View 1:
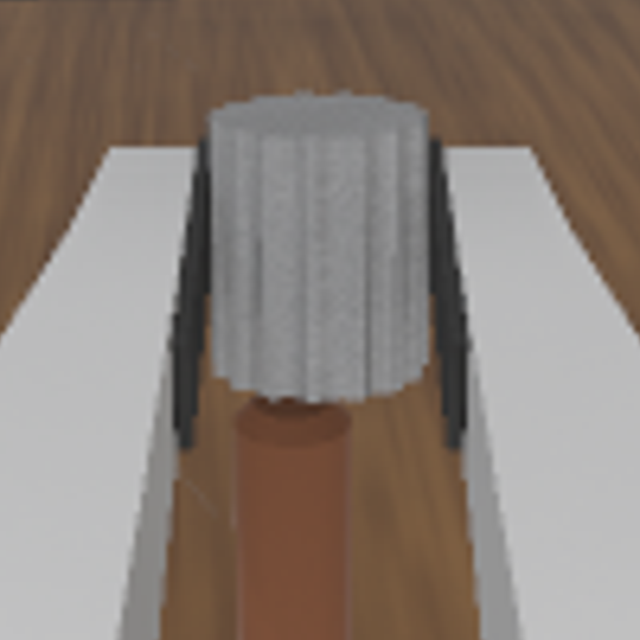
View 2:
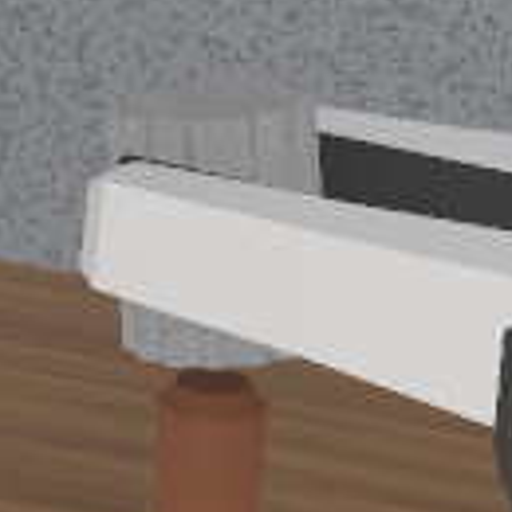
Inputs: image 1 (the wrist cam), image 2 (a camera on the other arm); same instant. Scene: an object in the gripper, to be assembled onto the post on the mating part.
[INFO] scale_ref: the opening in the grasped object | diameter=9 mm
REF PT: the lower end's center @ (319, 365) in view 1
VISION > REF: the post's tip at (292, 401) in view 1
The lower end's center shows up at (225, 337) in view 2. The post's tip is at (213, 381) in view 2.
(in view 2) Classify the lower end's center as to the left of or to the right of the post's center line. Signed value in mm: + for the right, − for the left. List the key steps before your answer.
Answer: Lower end at (225, 337), post at (213, 381)
Gap along the axis ≈ 2.9 mm
Pushed straight on, it lands at (223, 373)
Its miss has a component of 9.4 px to the right
Scale that way ≈ 13.36 px/mm
Offset = 9.4 / 13.36 = 0.7 mm
So: 0.7
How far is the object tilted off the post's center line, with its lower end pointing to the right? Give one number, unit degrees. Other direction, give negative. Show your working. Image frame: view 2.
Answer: Lower end at (225, 337)
10 mm back along its center line: (216, 209)
If it were straight, that would be at (232, 210)
The difference has a component of 15.9 px to the left
At about 13.52 px/mm, that's 15.9 / 13.52 = 1.2 mm
Its upper end leans asin(1.2 / 10) = 7° that way, so its lower end points to the right
So: 7
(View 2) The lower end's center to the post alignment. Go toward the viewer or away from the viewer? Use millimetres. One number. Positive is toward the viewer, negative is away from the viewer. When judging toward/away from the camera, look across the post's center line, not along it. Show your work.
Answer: View 2: lower end at (225, 337), post at (213, 381)
View 1: lower end at (319, 365), post at (292, 401)
Let g be the gap along the axis, d the offset away from view 2's camera, and s the offset to the right in view 2
s ≈ 0.7 mm
In view 2 it looks 3.4 mm out along the axis: 0.93 g + 0.36 d = 3.4
In view 1 it looks 2.0 mm across the axis (right is positive): 0.95 d + 0.32 s = 2.0
Solving: g = 2.9 mm, d = 1.9 mm
So: 1.9
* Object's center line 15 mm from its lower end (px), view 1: (318, 162)
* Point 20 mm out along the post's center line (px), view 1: (290, 141)
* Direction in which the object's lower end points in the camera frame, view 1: [0.00, 0.98, 0.18]
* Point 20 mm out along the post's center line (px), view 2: (228, 124)
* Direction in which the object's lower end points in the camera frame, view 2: [0.08, 0.98, 0.19]
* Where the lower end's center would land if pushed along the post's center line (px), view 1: (319, 401)
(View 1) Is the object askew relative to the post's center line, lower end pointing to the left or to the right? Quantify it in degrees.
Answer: 0°
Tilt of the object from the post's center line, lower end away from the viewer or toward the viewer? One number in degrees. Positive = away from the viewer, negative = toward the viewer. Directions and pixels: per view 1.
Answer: -7
